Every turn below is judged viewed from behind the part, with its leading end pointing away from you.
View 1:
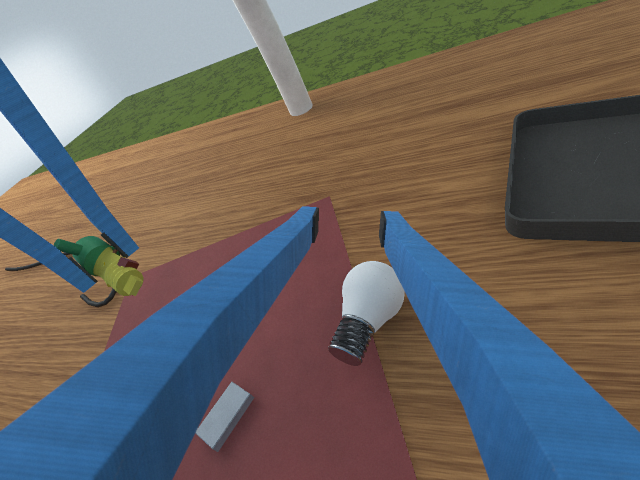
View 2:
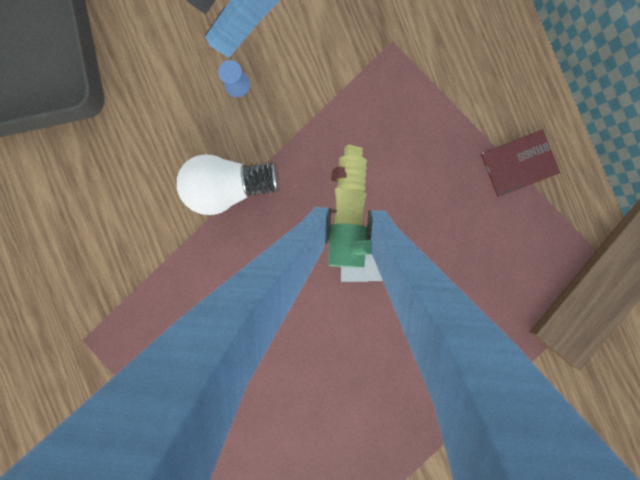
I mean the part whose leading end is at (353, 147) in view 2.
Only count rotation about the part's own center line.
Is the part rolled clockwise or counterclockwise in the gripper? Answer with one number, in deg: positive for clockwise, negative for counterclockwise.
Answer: 27
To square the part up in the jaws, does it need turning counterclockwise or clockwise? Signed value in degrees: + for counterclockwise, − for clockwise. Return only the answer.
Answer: 27
